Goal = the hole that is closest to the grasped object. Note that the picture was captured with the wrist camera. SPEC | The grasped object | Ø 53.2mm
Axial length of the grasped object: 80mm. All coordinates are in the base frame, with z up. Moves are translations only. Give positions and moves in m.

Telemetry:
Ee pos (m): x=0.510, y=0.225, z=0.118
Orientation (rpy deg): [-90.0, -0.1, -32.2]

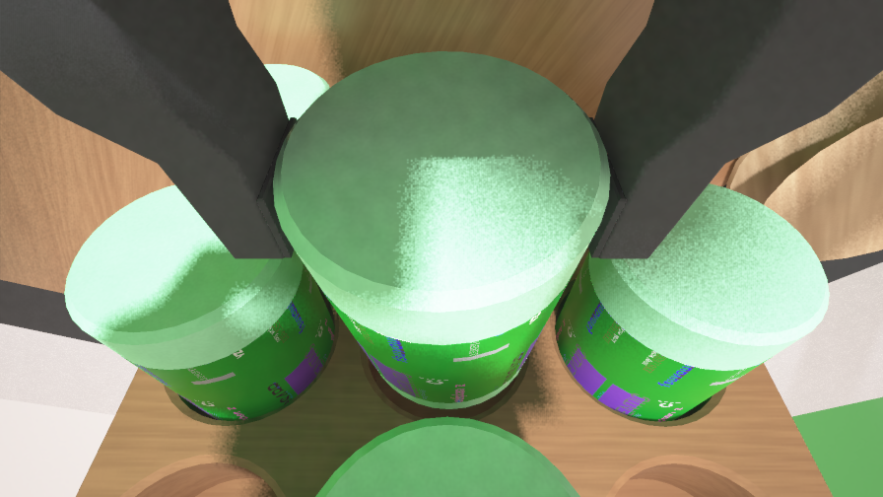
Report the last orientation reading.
[-90.0, -0.1, -32.2]
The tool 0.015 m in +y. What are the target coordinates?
x=0.510, y=0.240, z=0.118
